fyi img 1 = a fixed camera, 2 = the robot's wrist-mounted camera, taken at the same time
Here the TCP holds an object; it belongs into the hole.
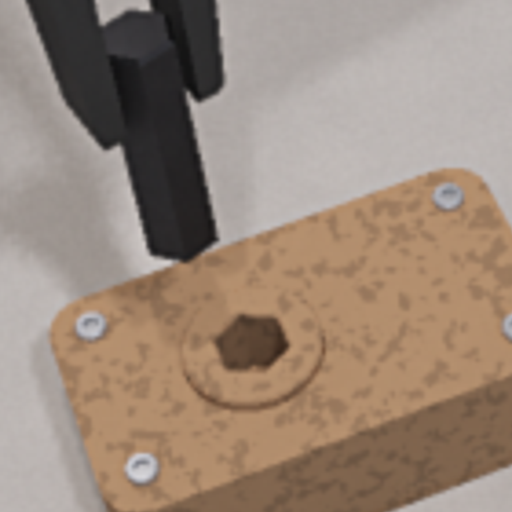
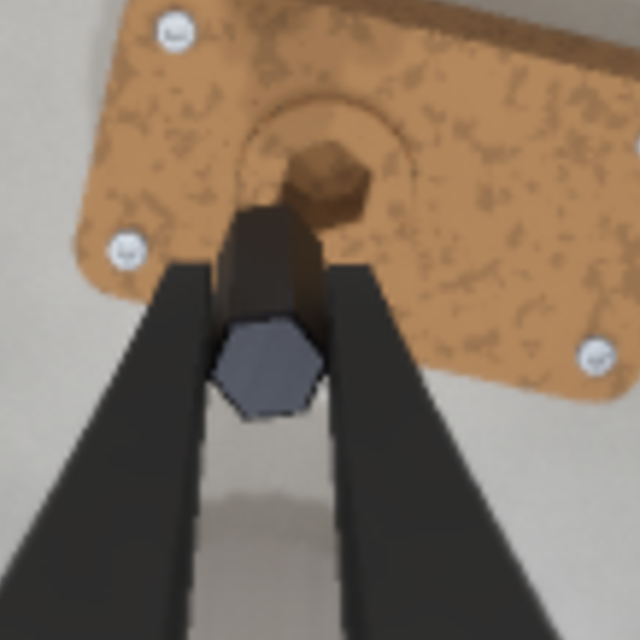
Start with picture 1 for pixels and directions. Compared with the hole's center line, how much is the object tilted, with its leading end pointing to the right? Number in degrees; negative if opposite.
-0.9
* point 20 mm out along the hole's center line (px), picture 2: [324, 249]
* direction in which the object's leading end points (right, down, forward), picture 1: [0.12, 0.73, 0.67]
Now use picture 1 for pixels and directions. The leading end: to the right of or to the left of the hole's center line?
left
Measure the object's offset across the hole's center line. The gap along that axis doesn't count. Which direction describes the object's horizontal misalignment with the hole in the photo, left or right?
Left
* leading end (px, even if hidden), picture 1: [182, 236]
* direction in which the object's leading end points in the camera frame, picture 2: [-0.01, -0.29, 0.96]
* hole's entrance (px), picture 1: [251, 342]
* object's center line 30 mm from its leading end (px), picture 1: [137, 49]
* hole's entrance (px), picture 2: [325, 188]
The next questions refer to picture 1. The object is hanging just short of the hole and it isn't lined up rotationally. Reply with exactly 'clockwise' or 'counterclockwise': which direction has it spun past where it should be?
clockwise
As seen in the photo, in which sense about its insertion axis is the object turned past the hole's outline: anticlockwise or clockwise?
clockwise
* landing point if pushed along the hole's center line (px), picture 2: [276, 177]
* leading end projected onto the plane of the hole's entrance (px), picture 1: [213, 356]
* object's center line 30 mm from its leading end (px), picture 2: [268, 357]
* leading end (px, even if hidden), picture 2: [269, 248]
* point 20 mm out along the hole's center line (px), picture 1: [226, 239]
